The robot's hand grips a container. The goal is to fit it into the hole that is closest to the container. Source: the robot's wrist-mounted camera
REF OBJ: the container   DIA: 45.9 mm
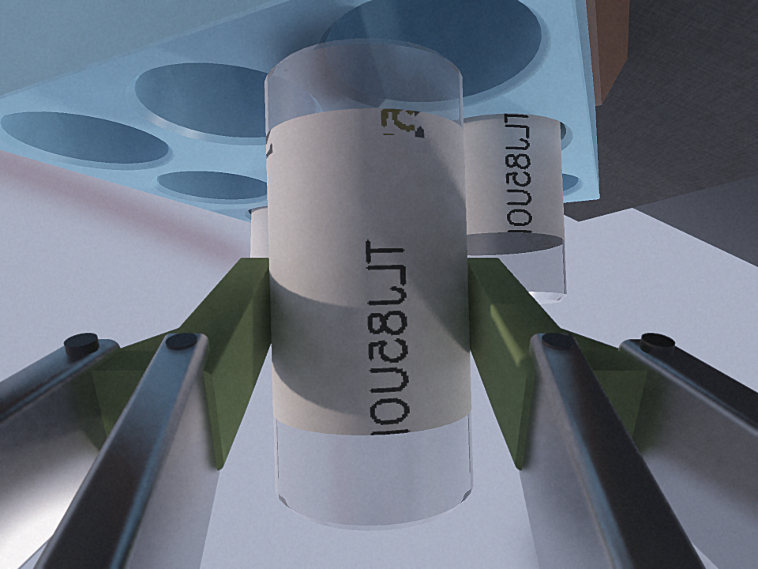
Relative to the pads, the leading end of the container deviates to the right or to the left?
left

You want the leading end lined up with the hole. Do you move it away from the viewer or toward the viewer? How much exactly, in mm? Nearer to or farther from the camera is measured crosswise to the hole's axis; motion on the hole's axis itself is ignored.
1 mm toward

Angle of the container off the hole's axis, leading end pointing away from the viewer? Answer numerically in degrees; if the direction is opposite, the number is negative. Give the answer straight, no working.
-6

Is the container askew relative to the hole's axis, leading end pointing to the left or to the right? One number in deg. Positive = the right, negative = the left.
-1

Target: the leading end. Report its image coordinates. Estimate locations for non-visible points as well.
(363, 80)

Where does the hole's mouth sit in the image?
(430, 63)

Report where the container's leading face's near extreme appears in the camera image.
(356, 38)

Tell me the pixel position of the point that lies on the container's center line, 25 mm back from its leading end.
(366, 186)

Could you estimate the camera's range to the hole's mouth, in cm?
12.9 cm

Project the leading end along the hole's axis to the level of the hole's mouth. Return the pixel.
(363, 66)

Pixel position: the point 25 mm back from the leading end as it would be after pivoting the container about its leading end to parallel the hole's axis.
(363, 184)
